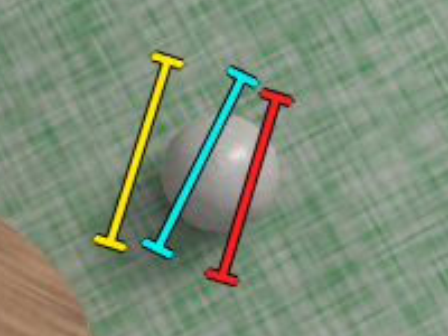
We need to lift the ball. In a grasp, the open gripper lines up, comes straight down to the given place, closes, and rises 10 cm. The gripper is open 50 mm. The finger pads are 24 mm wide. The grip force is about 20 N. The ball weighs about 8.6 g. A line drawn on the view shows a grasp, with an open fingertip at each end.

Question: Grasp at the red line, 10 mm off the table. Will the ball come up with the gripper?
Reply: Yes.
